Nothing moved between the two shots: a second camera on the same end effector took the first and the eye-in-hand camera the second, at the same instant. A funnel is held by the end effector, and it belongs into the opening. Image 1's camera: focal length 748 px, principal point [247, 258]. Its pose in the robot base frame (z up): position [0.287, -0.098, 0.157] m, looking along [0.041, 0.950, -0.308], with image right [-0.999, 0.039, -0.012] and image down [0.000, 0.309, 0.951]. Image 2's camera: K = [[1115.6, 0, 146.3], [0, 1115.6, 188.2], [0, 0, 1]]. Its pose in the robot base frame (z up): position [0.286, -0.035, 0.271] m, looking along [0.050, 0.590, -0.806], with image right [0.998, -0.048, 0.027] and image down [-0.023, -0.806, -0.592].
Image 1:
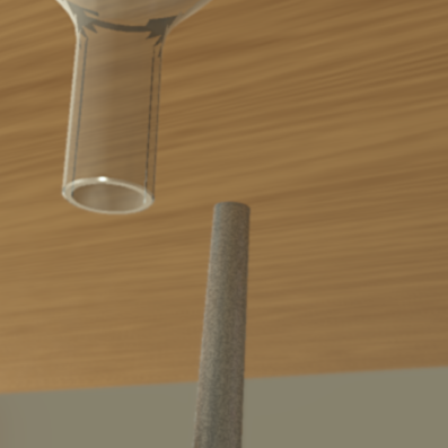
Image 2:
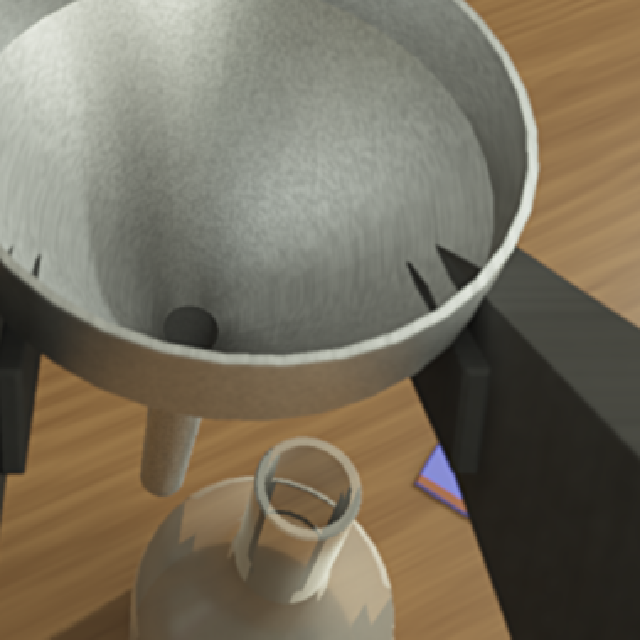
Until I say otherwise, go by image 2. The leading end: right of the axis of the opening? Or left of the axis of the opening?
Left
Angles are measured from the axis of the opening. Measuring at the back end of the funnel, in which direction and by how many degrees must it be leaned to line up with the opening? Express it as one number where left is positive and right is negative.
+2°
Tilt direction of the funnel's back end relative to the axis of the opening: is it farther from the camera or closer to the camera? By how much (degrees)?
Farther, 1°
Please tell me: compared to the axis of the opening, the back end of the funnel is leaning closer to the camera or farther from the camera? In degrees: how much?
Farther, 1°
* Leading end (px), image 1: [232, 208]
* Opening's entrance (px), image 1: [108, 198]
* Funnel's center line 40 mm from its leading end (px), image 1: [218, 427]
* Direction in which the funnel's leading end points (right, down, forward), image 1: [0.05, -0.95, 0.30]
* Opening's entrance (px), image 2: [308, 486]
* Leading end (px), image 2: [161, 476]
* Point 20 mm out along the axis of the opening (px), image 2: [328, 433]
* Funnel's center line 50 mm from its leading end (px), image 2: [194, 311]
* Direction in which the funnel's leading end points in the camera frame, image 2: [-0.07, 0.60, 0.80]
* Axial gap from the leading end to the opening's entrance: 1.2 mm
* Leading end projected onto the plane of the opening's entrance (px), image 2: [161, 479]
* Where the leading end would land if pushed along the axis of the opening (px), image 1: [232, 202]
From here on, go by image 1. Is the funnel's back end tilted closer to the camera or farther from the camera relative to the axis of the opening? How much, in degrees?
Farther, 1°
